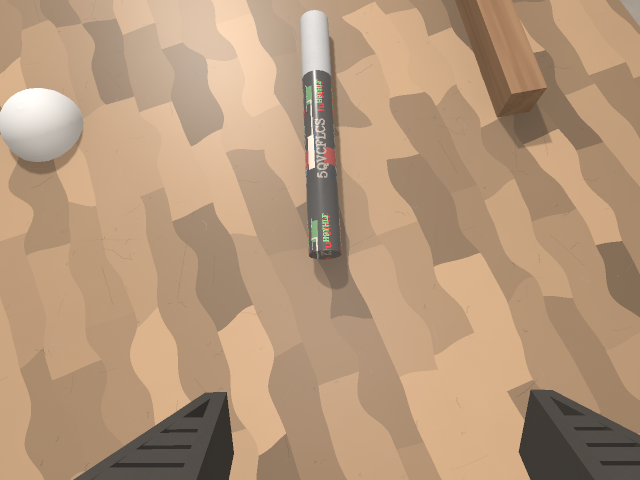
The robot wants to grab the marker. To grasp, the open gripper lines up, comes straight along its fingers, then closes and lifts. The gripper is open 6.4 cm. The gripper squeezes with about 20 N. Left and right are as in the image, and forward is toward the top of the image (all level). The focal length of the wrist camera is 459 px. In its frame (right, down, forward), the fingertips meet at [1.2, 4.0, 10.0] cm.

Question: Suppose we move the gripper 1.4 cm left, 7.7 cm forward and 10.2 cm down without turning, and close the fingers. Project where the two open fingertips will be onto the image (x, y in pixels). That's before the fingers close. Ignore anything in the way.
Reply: [253, 235] and [386, 233]

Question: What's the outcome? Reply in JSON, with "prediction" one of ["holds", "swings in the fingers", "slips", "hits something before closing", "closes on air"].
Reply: {"prediction": "holds"}

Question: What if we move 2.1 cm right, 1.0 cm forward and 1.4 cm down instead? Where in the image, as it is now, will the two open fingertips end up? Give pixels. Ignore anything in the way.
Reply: [327, 377] and [583, 375]

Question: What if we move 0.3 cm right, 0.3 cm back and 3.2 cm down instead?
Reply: [263, 427] and [490, 426]

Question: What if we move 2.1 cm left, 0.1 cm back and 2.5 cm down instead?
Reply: [170, 422] and [407, 420]

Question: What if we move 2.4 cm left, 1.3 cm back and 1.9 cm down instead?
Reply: [146, 471] and [401, 470]
